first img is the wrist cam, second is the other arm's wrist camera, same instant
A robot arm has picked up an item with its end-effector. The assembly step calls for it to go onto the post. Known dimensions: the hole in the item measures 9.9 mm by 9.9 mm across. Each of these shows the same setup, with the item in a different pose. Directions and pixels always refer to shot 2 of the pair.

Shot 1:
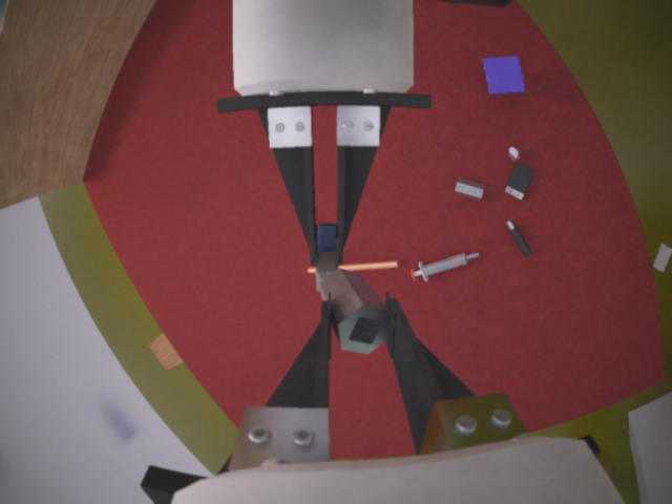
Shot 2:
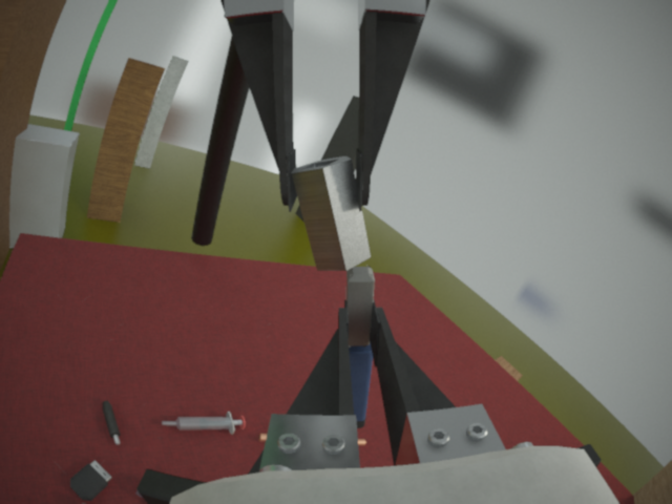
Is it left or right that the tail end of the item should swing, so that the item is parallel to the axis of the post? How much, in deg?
12° right

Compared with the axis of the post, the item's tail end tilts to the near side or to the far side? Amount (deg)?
0°

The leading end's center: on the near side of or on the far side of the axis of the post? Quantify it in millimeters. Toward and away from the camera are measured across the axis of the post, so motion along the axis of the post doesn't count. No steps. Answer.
1 mm to the far side

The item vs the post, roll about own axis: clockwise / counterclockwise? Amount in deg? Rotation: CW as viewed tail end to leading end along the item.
23° clockwise
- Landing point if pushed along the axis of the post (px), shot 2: (341,268)
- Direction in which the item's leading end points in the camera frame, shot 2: [0.21, 0.89, 0.41]

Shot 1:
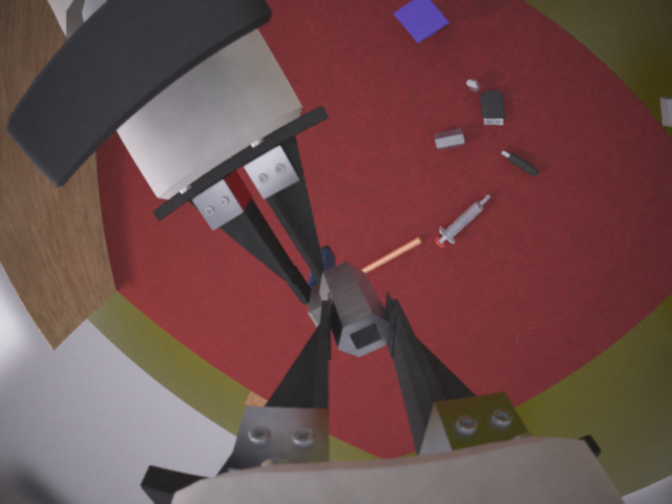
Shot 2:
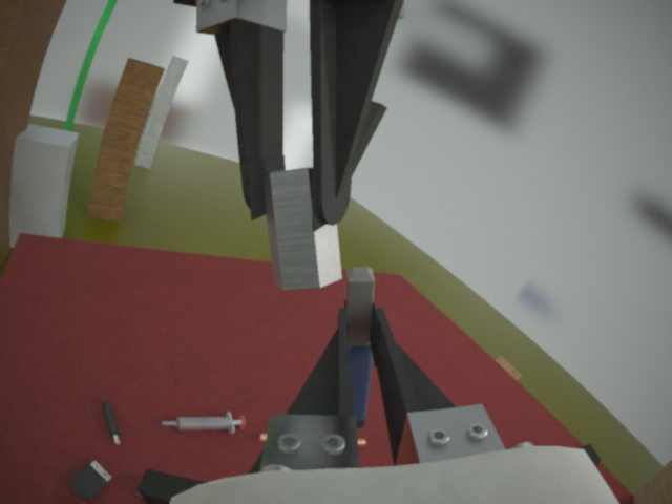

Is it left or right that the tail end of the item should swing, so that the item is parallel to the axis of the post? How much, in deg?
6° right

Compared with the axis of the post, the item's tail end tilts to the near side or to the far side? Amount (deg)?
17° to the far side

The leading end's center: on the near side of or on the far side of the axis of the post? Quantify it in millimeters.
14 mm to the near side

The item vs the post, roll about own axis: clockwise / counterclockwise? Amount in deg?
5° clockwise
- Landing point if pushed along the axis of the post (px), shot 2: (308,290)
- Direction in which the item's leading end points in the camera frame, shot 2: [0.10, 0.98, 0.16]

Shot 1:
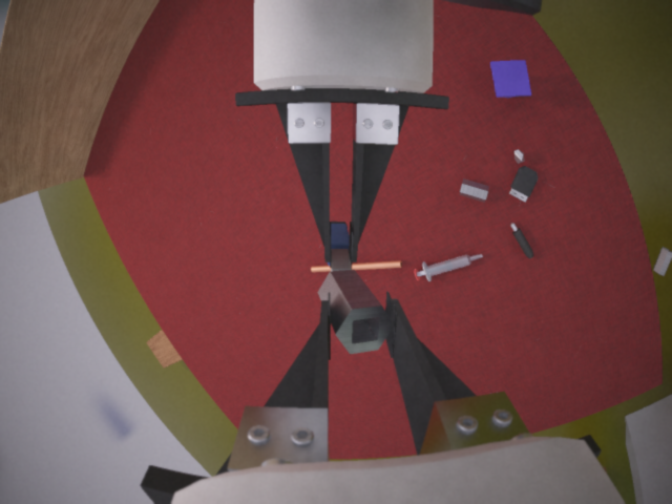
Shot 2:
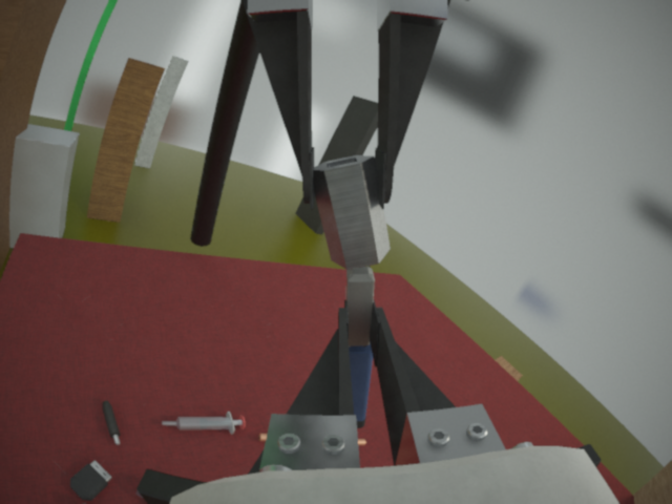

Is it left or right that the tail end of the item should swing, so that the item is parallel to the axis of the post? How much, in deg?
12° right

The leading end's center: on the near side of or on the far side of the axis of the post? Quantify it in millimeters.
2 mm to the far side

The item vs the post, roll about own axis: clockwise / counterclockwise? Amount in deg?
0°
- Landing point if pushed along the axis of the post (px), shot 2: (360,266)
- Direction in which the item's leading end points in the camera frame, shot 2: [0.21, 0.88, 0.42]

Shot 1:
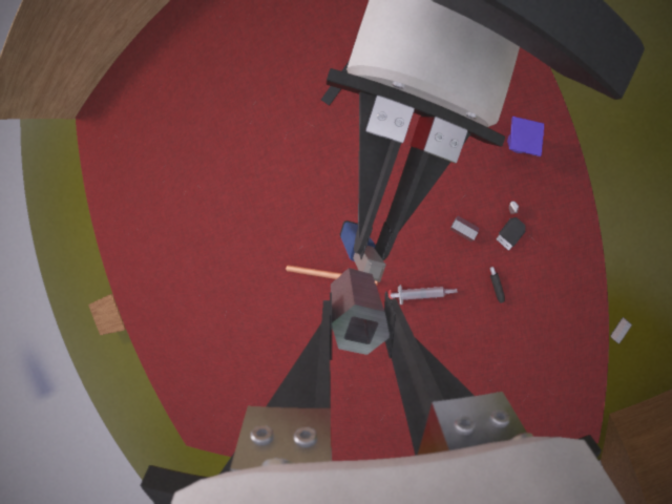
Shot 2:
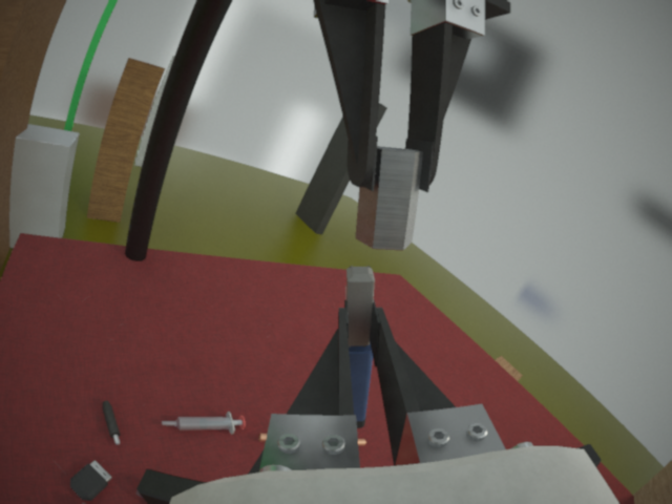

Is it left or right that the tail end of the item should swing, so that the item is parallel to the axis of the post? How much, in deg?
3° left

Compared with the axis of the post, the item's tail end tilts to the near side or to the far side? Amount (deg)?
3° to the far side

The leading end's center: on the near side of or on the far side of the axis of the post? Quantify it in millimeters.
9 mm to the far side

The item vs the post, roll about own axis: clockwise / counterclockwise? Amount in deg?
0°
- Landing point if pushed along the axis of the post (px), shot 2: (382,260)
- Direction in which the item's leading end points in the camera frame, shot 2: [-0.05, 0.92, 0.39]

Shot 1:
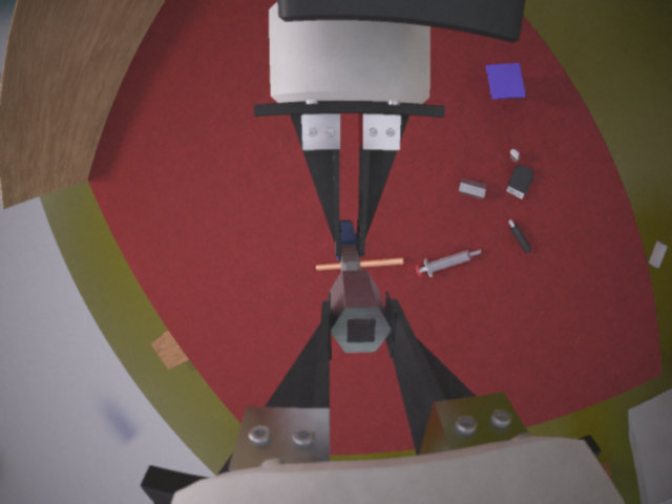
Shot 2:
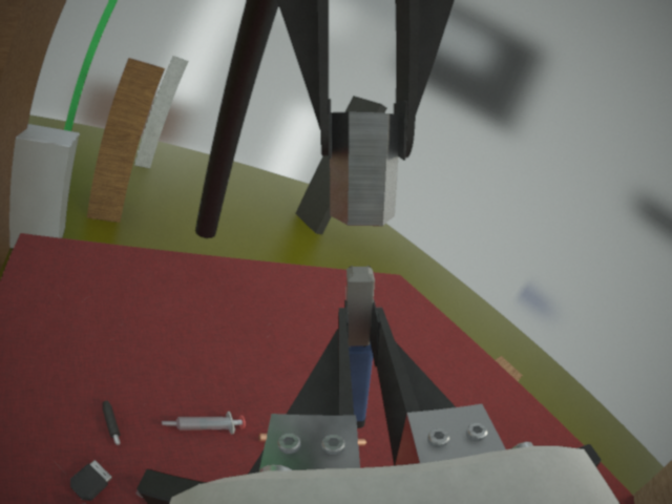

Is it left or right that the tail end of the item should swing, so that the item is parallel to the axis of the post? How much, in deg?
0°

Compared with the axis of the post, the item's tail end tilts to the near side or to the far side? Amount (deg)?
0°

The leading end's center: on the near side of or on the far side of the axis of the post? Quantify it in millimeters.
0 mm

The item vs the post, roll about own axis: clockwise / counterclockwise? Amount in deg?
0°
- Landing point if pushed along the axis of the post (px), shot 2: (360,270)
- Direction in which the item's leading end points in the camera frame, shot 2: [0.00, 0.90, 0.44]

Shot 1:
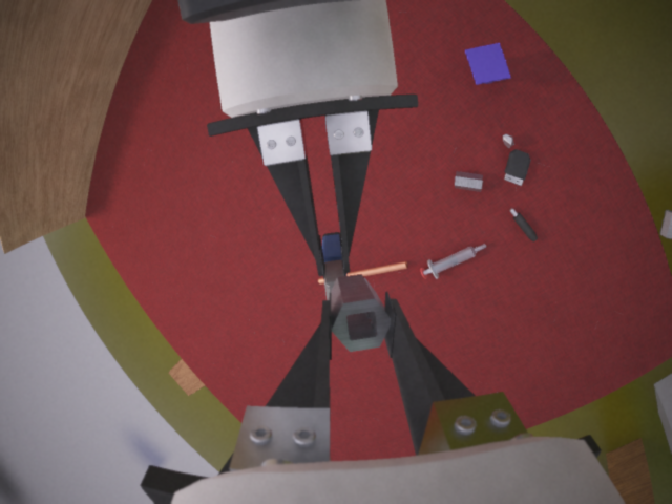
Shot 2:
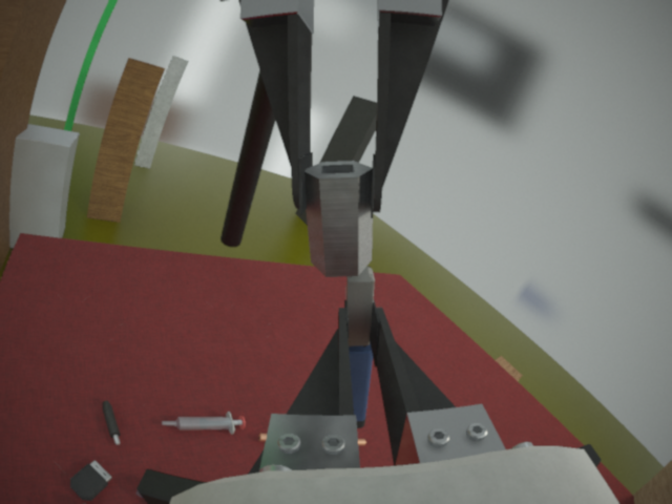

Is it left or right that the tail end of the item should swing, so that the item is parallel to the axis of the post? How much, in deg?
2° right

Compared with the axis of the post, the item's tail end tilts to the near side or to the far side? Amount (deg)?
6° to the near side

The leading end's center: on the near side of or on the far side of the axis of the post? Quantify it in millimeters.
0 mm

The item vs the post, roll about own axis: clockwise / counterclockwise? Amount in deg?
0°
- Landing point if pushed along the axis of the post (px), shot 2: (341,268)
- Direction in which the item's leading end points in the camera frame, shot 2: [0.04, 0.85, 0.53]
